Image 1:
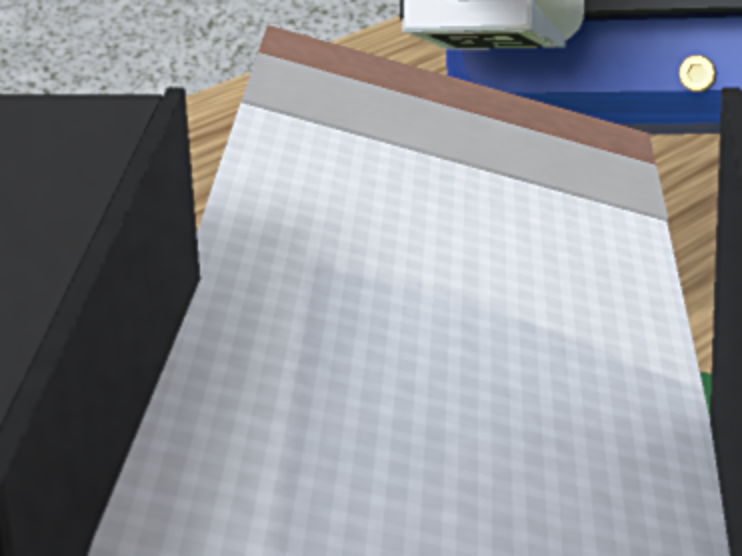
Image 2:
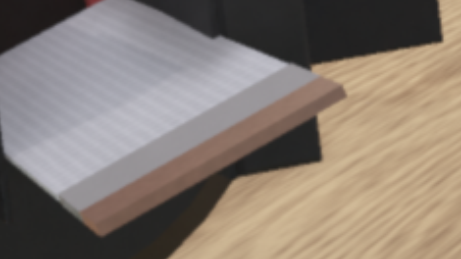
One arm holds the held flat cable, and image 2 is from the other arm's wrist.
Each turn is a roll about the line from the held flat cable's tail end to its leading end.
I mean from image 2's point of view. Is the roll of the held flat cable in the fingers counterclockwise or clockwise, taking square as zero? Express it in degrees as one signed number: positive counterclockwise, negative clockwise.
18.3

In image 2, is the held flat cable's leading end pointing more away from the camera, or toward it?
Toward
